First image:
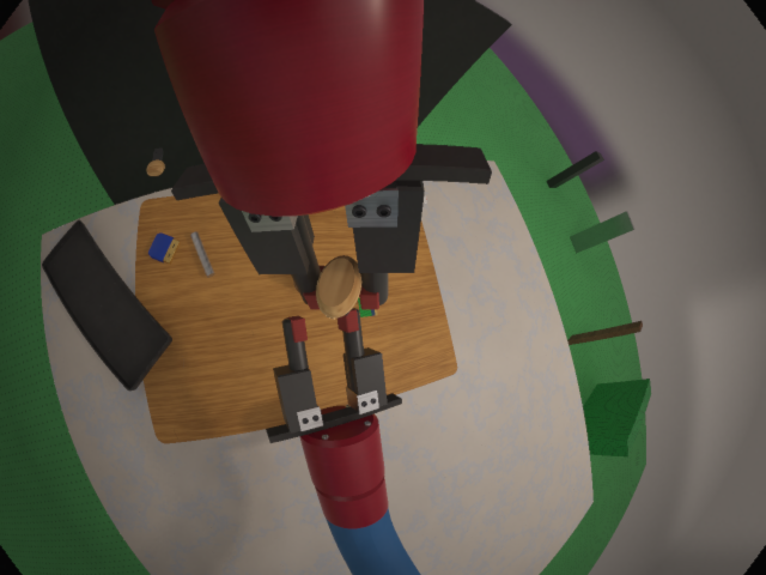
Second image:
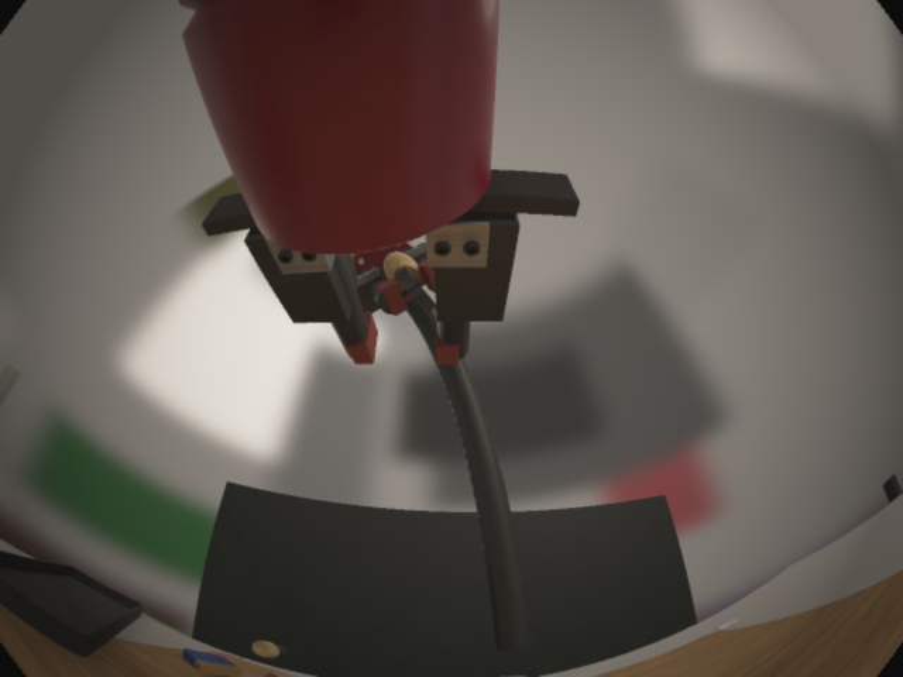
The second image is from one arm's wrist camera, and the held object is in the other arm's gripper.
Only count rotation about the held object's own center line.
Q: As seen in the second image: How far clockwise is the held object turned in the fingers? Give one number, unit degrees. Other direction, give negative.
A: -16.4
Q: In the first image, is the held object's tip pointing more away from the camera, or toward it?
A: away
